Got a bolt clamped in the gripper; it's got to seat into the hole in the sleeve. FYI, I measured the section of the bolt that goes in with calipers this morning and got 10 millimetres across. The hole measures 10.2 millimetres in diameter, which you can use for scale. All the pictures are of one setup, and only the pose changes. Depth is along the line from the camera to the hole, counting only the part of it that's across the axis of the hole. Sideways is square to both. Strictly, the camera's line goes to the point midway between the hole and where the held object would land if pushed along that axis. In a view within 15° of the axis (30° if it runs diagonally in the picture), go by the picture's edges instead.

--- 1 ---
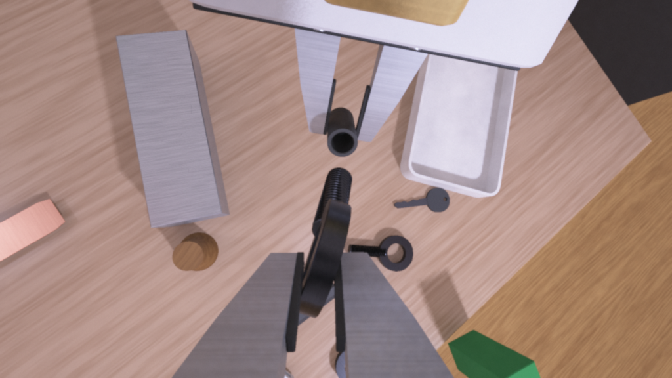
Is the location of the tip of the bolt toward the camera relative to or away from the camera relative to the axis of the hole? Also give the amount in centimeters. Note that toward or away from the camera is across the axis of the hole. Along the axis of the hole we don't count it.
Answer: Away, 0.06 cm

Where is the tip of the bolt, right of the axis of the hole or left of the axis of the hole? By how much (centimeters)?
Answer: Left, 0.23 cm
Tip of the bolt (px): [339, 178]
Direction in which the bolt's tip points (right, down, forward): [0.14, -0.54, 0.83]

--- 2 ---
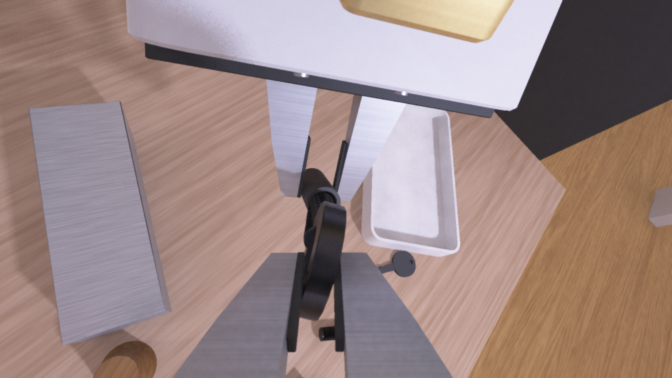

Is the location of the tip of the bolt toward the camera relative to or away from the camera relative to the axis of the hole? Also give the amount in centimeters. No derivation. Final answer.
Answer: Toward, 0.12 cm

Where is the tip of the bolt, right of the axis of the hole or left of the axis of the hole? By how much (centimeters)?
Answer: Left, 0.08 cm
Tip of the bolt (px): [321, 203]
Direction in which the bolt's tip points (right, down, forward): [-0.01, -0.32, 0.95]

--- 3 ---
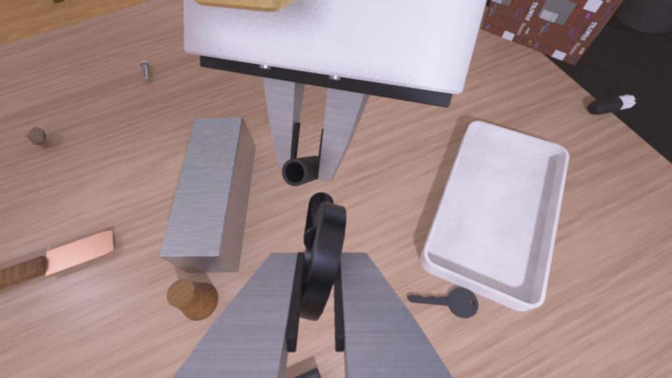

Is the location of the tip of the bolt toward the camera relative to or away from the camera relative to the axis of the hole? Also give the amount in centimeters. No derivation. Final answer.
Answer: Toward, 2.09 cm

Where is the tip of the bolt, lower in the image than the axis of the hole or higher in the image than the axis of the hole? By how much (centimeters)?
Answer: Lower, 1.68 cm
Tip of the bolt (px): [321, 203]
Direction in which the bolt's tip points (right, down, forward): [-0.01, -0.32, 0.95]

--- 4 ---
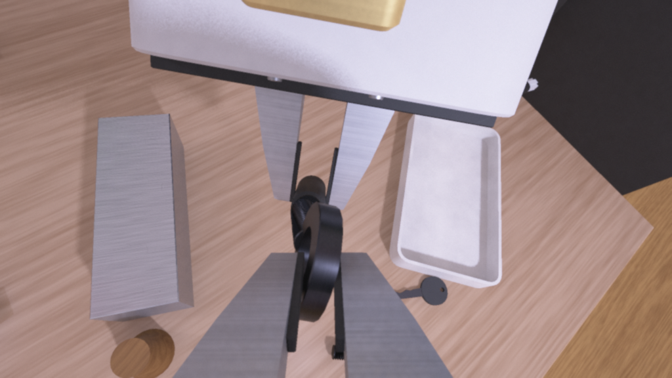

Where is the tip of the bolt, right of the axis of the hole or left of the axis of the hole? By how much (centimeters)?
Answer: Left, 0.19 cm
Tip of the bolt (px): [302, 209]
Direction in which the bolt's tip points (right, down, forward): [-0.15, -0.26, 0.95]

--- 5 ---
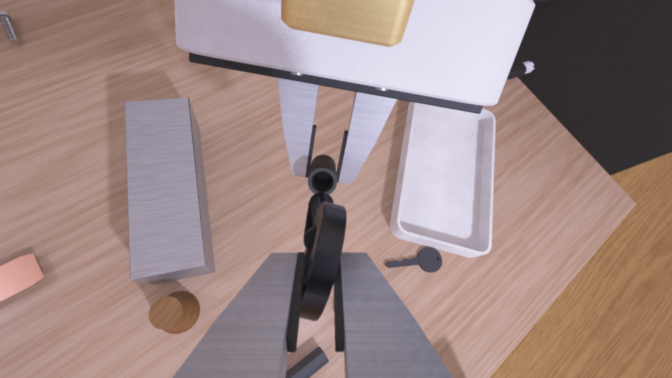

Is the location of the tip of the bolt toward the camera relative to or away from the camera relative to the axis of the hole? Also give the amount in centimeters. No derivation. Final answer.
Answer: 0.00 cm

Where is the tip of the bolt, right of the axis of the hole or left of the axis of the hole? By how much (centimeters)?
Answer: 0.00 cm
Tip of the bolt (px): [321, 203]
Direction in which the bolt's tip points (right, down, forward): [-0.01, -0.32, 0.95]

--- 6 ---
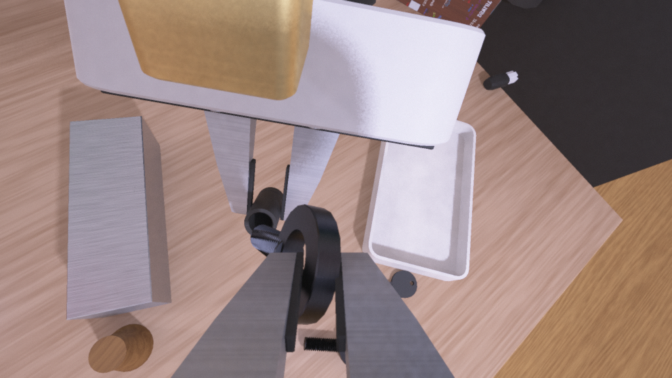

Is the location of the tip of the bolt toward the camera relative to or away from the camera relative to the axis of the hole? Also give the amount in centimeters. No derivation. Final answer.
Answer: Toward, 0.20 cm

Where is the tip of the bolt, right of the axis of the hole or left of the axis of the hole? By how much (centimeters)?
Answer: Right, 0.28 cm
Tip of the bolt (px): [262, 237]
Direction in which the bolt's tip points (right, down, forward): [-0.44, -0.03, 0.90]
